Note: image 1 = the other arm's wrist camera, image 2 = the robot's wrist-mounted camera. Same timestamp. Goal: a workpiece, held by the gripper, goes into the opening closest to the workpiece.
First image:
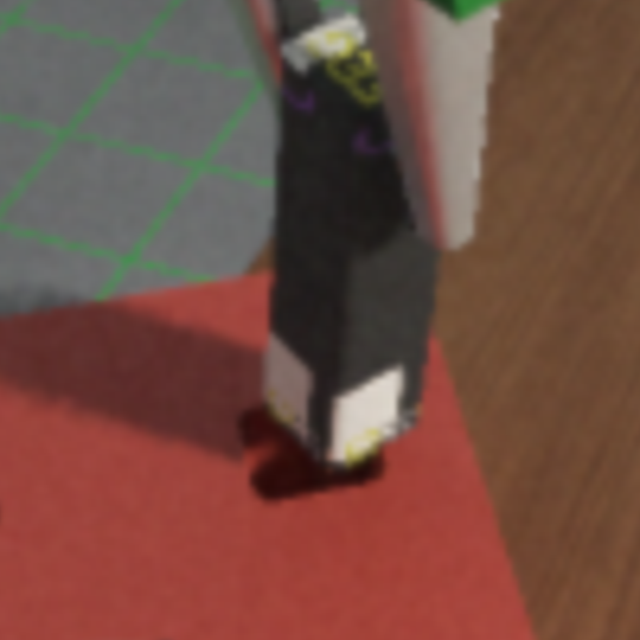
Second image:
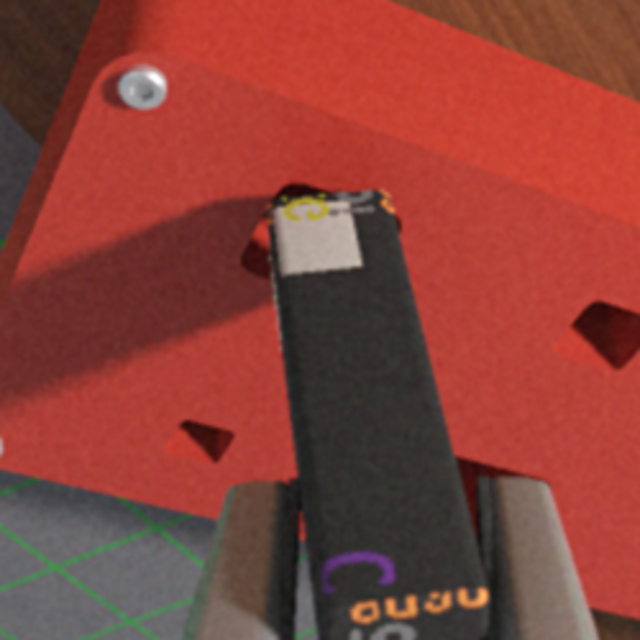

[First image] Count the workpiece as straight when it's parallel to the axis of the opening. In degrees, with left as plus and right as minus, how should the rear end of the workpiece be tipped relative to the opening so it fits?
+6.2°
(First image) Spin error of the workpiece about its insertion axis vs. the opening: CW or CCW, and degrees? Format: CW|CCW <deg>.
CCW 26.3
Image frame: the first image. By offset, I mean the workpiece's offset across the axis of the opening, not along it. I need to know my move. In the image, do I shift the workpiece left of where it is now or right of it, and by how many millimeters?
Left of it, 4.6 mm
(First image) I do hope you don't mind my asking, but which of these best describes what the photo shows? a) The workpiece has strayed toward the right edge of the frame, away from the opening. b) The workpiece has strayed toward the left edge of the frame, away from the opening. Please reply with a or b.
a
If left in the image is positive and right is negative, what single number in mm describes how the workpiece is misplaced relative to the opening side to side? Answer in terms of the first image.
-4.6 mm
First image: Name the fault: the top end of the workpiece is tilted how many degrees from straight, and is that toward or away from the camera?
3.5 degrees toward the camera
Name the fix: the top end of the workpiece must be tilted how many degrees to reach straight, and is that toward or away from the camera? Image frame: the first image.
3.5 degrees away from the camera
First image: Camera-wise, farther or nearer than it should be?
Farther
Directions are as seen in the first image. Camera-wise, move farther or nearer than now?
Nearer
